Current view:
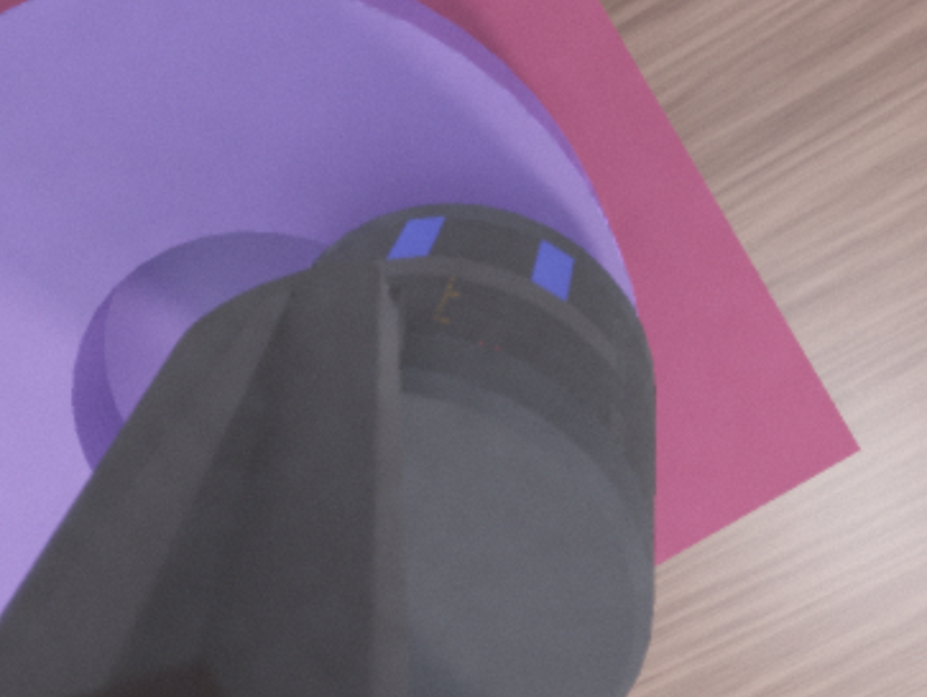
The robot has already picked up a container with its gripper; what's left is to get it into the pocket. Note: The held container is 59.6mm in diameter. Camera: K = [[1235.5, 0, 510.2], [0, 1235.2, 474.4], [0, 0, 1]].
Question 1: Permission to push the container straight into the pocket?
Not yet. Swing the container's tail end 8° right and 3° to the near side, pivoting on its leading end. Move the container 30 mm left and 13 mm to the far side. Then push it straight in.
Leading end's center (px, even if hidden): (463, 385)
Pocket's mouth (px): (267, 417)
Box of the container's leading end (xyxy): [289, 213, 640, 535]
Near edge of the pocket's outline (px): (286, 234)
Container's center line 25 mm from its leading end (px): (439, 462)
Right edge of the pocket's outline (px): (456, 444)
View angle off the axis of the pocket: 26°
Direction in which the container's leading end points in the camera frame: [0.11, -0.49, 0.87]
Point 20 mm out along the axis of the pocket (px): (250, 475)
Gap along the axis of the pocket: 4 mm
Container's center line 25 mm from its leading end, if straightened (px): (466, 457)
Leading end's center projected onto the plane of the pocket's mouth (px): (463, 374)
